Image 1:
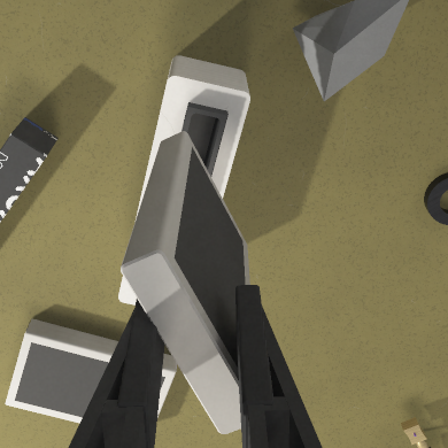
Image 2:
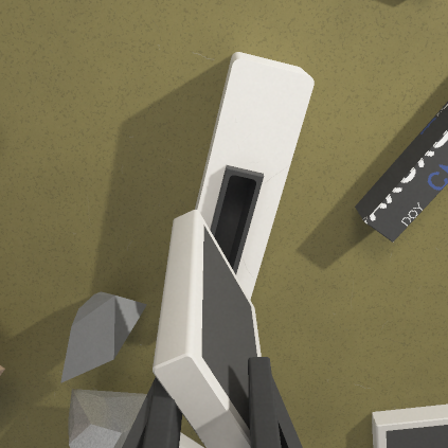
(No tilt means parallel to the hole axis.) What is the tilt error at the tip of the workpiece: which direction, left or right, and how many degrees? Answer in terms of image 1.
Right, 2°

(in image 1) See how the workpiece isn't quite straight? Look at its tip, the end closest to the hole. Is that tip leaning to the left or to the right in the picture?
Right

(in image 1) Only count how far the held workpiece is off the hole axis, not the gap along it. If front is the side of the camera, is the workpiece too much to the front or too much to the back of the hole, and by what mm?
Too much to the front, 4.2 mm.

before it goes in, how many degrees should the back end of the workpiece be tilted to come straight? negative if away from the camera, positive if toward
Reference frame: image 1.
-3°

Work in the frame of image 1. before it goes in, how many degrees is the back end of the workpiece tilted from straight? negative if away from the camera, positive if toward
+3°

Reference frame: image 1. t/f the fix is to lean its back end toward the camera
false

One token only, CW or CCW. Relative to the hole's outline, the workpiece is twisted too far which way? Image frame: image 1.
CCW

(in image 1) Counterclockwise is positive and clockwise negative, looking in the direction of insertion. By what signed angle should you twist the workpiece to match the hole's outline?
-40°

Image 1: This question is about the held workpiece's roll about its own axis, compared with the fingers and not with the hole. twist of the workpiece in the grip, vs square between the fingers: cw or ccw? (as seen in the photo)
ccw

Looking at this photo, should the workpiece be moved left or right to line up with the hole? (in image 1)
It should be moved left.

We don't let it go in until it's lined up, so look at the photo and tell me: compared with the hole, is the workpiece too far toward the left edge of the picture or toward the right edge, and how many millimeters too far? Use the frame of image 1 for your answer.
Toward the right edge, 6.1 mm
